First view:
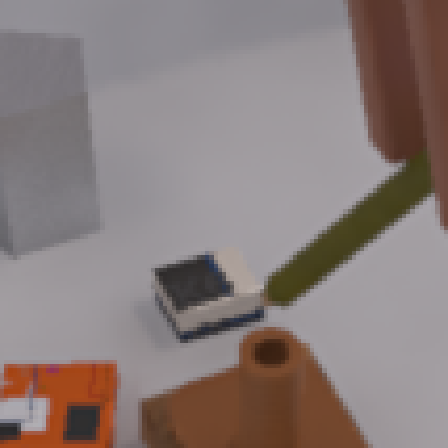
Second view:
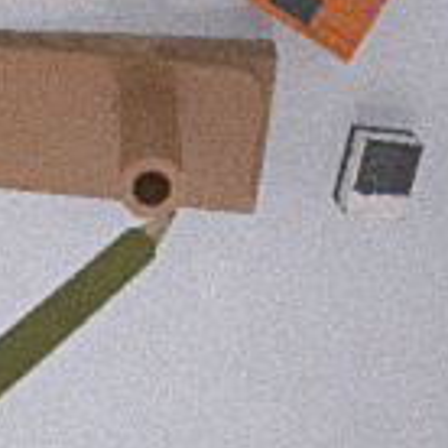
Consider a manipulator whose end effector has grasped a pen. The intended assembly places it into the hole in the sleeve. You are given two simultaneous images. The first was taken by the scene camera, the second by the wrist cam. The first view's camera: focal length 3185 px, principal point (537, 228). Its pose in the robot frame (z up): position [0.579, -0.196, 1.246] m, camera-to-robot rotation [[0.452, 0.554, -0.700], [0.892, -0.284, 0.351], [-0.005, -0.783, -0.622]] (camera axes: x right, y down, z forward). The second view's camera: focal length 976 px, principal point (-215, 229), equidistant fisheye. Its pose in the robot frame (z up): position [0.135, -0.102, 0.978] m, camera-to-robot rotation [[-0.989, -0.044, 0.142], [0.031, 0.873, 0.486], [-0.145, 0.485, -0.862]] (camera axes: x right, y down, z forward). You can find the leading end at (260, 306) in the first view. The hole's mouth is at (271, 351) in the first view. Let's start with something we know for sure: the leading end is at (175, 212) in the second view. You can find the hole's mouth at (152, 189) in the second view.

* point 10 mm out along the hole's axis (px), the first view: (271, 321)
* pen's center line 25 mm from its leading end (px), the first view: (298, 275)
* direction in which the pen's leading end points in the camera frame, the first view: [-0.39, 0.27, 0.88]
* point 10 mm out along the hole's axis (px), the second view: (152, 211)
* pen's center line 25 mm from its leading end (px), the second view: (108, 273)
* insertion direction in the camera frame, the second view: [0.31, -0.47, 0.82]
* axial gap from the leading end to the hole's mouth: 10.5 mm
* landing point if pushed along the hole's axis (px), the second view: (173, 189)
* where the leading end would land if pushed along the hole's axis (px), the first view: (260, 338)
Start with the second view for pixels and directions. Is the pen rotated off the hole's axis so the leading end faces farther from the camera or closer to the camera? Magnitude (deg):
1° closer
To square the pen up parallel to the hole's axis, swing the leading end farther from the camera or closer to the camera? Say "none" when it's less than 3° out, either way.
none
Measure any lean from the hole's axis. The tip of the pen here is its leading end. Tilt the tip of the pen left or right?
Left
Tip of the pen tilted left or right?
Right
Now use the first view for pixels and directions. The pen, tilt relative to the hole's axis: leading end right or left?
left
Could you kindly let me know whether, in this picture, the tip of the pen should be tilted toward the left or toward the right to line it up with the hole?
The tip should be tilted toward the right.
